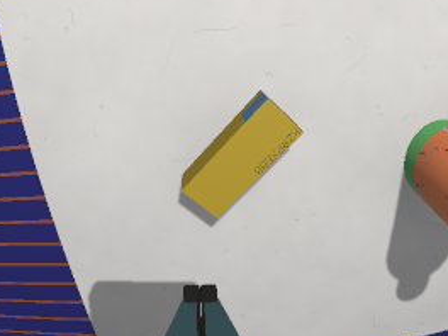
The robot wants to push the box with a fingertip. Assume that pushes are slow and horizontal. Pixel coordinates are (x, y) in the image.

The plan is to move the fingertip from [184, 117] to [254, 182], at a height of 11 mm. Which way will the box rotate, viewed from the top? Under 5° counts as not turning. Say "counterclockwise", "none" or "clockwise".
counterclockwise
